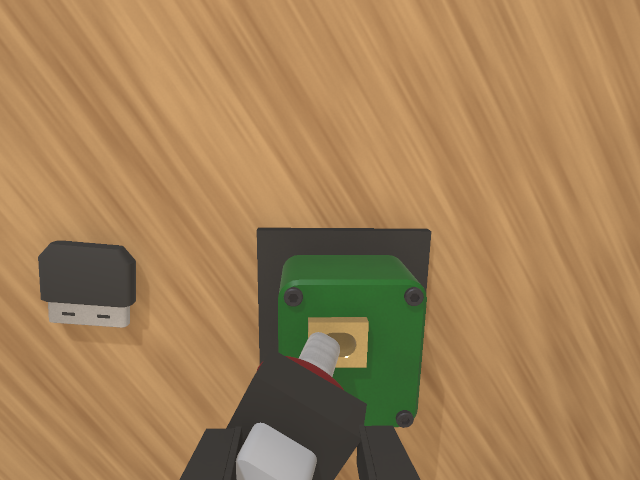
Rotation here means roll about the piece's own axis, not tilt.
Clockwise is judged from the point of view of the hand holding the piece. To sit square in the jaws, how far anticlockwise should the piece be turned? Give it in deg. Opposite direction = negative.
26
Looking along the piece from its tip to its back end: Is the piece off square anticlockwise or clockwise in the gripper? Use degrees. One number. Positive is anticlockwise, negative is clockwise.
26
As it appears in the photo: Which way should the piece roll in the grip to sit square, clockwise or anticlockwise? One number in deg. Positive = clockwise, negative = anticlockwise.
-26
